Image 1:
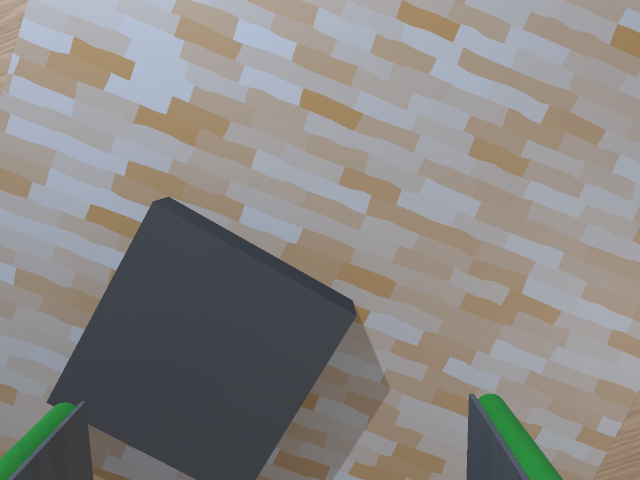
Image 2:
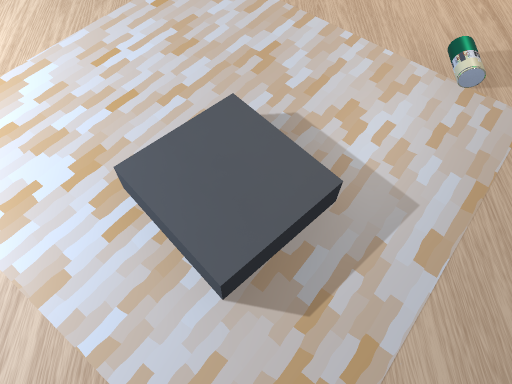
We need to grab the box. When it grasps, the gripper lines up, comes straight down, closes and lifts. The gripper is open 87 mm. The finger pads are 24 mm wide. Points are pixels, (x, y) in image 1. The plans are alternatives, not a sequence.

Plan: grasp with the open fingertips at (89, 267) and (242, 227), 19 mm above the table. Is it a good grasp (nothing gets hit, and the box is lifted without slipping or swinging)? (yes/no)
no

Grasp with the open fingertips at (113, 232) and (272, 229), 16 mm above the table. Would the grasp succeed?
No.
